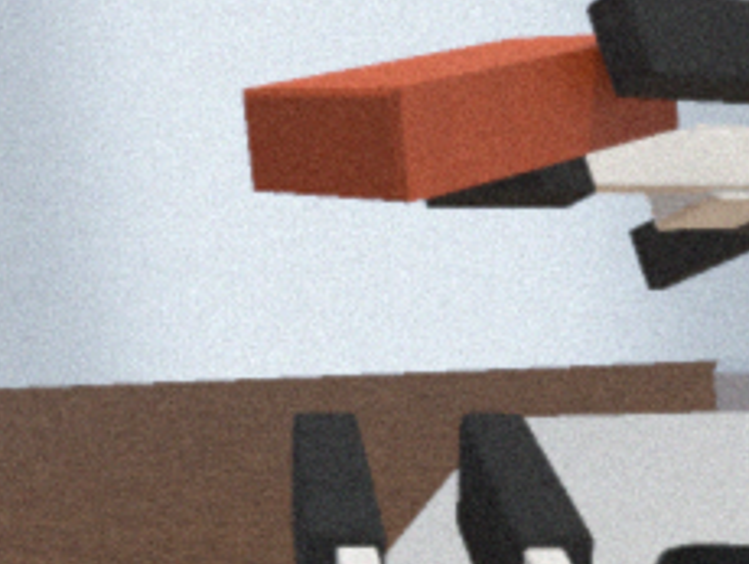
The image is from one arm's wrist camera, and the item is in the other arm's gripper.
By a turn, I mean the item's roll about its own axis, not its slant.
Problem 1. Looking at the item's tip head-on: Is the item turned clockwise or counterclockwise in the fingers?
clockwise
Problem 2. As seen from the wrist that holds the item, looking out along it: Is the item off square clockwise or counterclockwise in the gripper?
counterclockwise
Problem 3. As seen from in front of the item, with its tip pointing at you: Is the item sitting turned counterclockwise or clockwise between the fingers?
clockwise
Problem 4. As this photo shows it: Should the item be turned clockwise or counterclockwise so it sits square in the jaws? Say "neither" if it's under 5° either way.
counterclockwise
